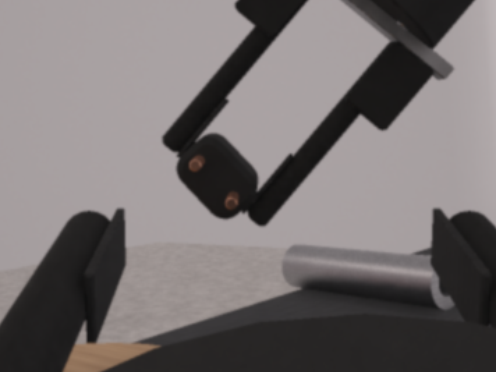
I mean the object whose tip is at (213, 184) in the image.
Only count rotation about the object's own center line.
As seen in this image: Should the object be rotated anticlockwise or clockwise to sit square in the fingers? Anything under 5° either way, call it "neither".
Anticlockwise

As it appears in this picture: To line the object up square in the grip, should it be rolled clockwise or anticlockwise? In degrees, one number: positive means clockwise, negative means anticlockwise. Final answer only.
-6

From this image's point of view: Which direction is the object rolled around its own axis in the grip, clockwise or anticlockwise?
Clockwise

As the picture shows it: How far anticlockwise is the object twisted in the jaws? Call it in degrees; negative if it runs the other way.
-6

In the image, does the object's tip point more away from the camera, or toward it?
Toward
